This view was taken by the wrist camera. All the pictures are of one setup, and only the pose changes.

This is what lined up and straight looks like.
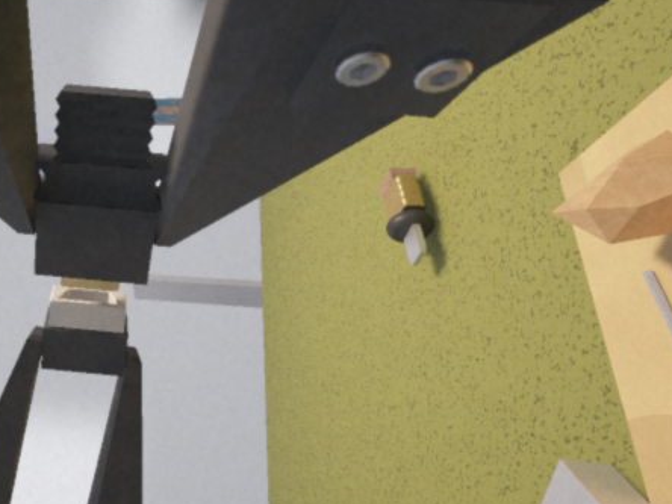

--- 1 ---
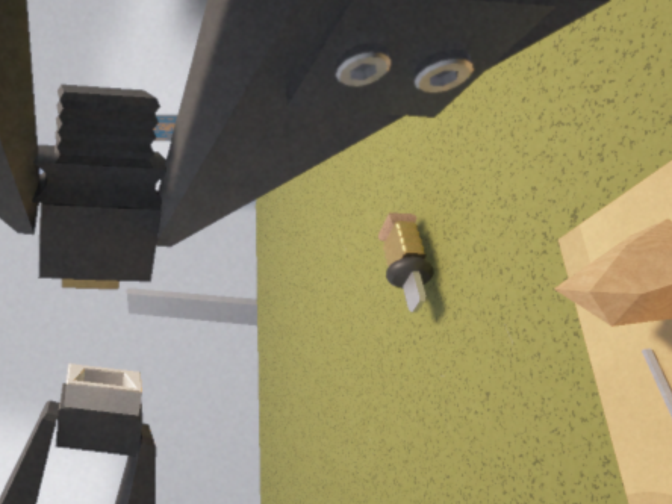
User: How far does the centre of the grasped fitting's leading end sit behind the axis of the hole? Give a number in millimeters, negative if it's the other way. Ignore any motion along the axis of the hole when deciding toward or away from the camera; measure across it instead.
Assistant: 7.7
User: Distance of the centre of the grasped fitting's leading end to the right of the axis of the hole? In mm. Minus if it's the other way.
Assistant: -8.2

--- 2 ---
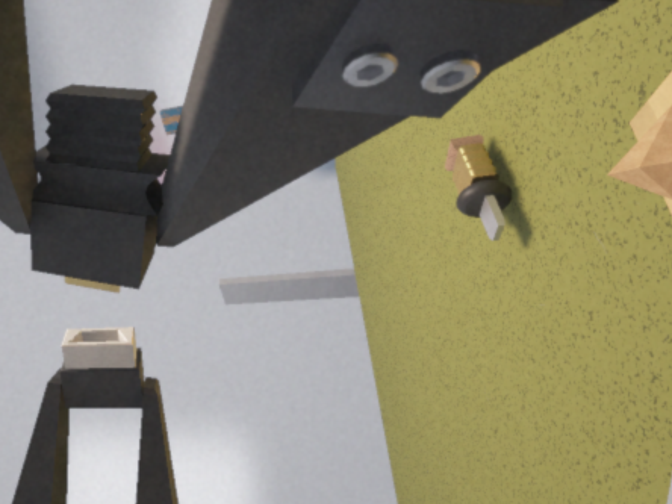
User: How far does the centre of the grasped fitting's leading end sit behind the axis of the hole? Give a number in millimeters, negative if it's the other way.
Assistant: -3.6
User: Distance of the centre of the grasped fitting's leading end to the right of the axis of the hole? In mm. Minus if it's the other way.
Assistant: 0.9

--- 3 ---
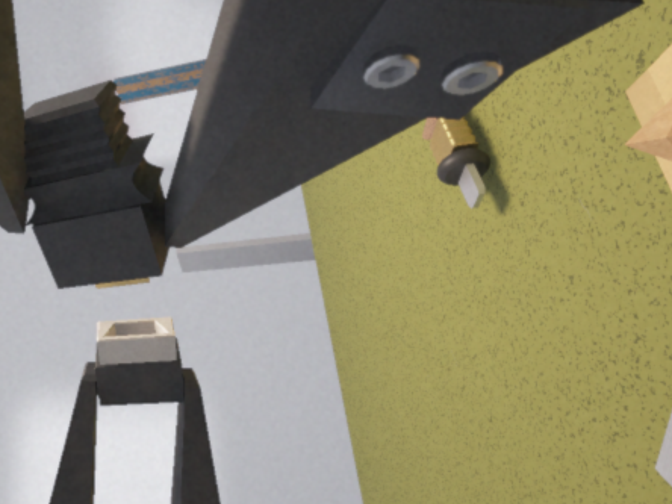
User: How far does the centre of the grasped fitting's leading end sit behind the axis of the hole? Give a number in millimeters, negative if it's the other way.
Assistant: 7.4
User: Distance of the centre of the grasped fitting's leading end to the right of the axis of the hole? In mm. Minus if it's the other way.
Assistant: -1.7

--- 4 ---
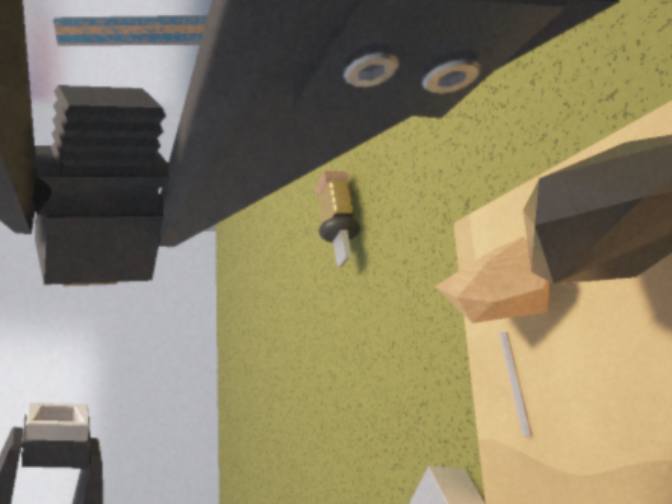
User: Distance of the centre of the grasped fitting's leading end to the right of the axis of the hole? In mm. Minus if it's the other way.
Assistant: 5.9

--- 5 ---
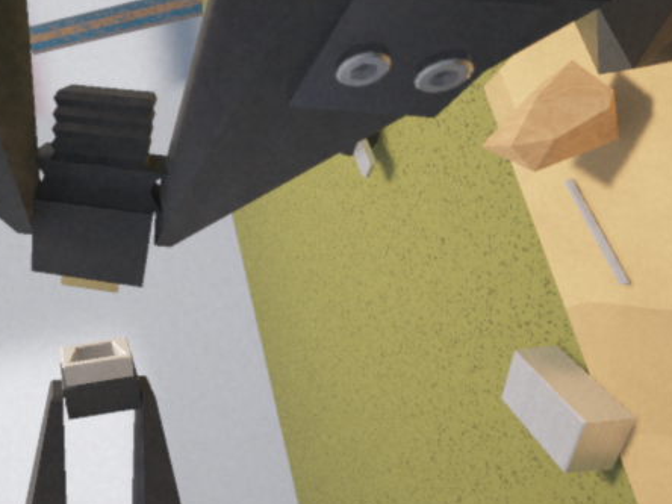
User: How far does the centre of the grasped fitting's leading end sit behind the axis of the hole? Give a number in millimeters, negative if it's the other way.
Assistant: -2.0
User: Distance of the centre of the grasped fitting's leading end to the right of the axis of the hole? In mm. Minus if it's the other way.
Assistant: 1.2

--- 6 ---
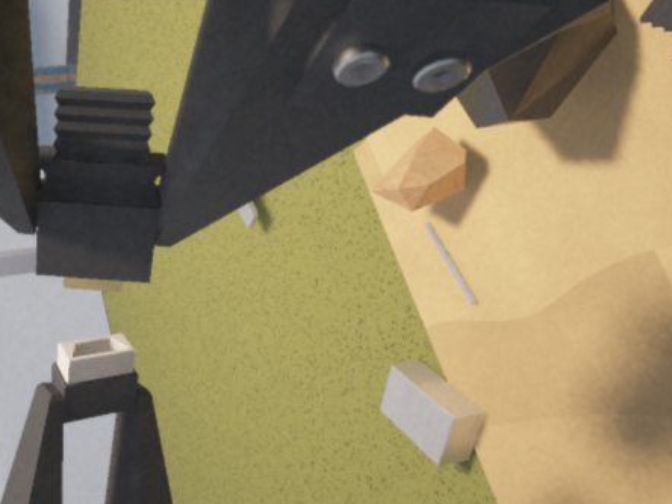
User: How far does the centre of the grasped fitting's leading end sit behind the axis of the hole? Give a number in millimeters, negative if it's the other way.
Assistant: -2.7
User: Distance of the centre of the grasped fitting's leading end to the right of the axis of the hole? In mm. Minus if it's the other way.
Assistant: -2.9
